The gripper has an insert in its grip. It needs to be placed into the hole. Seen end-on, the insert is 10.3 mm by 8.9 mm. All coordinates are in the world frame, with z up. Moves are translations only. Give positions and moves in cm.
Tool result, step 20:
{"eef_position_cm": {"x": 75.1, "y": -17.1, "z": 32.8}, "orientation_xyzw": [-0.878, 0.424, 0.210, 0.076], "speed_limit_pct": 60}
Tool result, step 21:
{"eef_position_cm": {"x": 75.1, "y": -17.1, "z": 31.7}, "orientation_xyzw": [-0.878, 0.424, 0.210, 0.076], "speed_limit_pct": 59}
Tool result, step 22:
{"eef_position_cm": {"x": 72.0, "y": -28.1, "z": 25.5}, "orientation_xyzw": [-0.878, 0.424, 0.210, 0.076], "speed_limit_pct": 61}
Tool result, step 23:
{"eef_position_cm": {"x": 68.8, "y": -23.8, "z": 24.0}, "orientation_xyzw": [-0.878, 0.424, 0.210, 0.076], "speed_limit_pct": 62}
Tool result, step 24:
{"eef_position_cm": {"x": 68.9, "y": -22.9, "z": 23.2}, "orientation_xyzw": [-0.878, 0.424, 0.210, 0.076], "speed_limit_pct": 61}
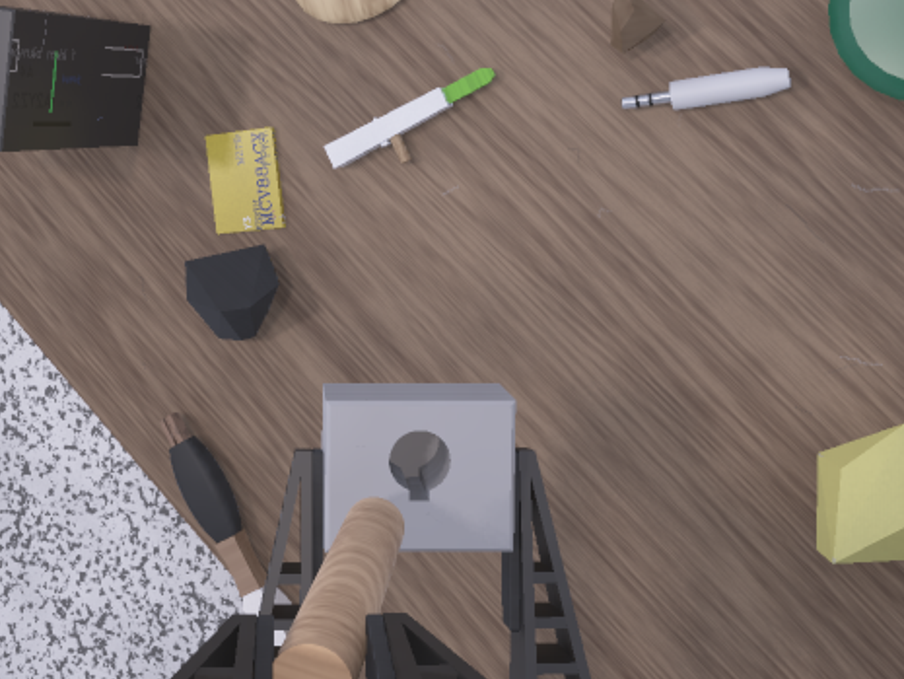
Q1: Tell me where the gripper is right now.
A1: {"x": 68.9, "y": -22.9, "z": 23.2}

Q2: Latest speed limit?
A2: 61%

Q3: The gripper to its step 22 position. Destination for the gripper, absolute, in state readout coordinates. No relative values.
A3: {"x": 72.0, "y": -28.1, "z": 25.5}
